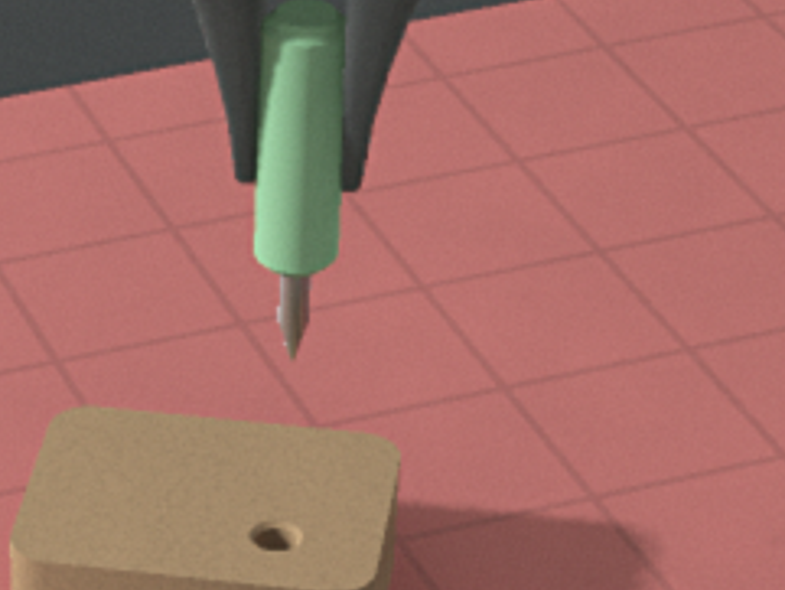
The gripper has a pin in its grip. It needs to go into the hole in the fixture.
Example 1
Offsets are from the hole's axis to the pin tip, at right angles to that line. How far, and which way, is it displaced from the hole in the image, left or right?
1 mm right
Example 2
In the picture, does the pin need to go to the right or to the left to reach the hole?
It needs to go to the left.
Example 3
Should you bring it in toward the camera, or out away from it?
In toward the camera
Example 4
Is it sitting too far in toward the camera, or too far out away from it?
Too far out away from it
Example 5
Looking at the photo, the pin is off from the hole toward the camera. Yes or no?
No
